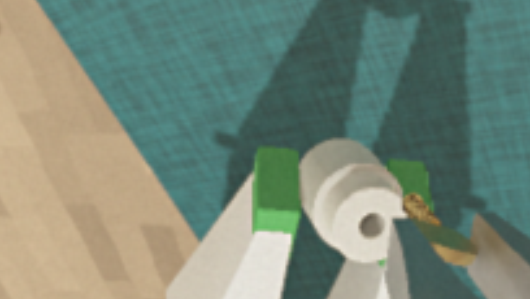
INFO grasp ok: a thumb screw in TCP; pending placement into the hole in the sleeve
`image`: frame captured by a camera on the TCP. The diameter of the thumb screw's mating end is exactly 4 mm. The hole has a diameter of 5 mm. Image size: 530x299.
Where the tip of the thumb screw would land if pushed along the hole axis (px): (406, 198)
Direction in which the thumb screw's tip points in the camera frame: [-0.08, -0.46, 0.88]
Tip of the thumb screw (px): (410, 203)
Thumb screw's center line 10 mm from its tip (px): (431, 229)

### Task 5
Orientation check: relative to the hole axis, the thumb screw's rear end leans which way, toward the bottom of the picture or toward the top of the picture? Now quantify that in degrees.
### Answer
4 degrees down

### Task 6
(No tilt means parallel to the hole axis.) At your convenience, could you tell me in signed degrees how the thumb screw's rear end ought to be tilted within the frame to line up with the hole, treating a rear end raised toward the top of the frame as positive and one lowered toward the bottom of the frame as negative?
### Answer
+4°
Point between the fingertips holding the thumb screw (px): (437, 242)
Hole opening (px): (372, 225)

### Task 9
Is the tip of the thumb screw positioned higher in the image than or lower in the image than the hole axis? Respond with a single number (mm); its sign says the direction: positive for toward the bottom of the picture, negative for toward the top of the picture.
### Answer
-5

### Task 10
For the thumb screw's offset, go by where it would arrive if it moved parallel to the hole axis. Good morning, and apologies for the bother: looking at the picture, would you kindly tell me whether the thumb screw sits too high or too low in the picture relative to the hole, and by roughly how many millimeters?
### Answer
Too high, by 5 mm

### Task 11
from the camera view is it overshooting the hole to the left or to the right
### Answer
to the right
